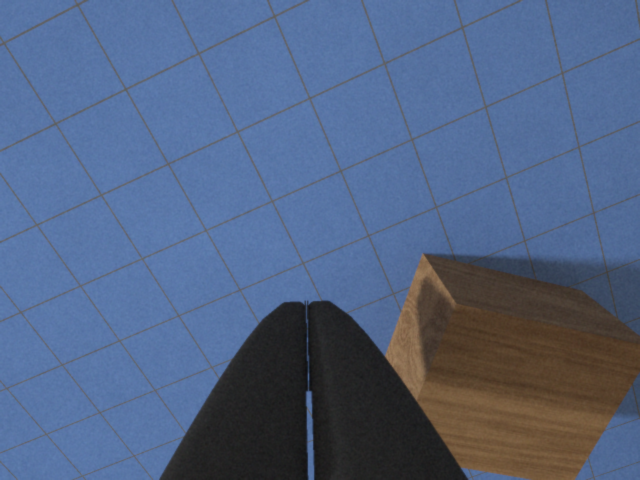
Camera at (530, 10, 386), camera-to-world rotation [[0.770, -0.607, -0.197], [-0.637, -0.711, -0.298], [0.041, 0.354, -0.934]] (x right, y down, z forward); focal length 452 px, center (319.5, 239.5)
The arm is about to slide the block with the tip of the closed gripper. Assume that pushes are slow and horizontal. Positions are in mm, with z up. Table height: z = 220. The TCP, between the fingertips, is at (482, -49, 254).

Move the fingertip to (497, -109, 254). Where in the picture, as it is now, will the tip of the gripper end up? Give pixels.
(442, 399)

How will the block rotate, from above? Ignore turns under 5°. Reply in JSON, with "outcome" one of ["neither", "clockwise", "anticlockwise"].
{"outcome": "anticlockwise"}
